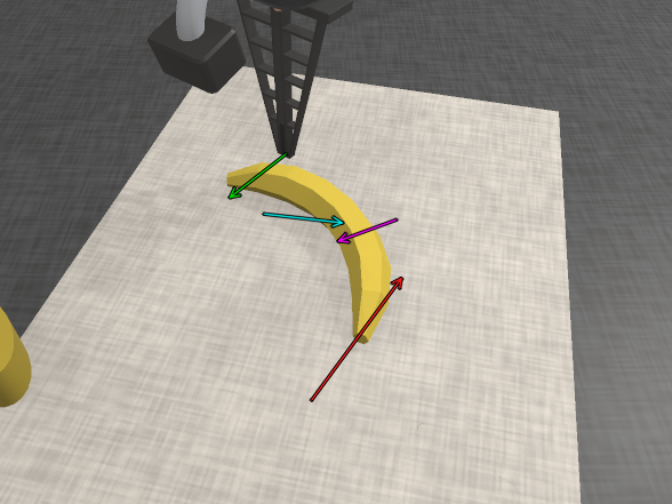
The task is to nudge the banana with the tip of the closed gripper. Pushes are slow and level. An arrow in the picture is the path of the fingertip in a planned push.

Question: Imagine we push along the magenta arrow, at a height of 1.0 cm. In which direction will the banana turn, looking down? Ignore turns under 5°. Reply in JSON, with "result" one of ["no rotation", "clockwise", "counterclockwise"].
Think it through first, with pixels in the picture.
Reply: The push goes from (396, 219) to (338, 240).
In the picture, it goes mostly left.
The center of mass is at (329, 223).
The push's line passes below the center of mass.
Pushing left, below the center of mass, turns it clockwise.
Answer: {"result": "clockwise"}
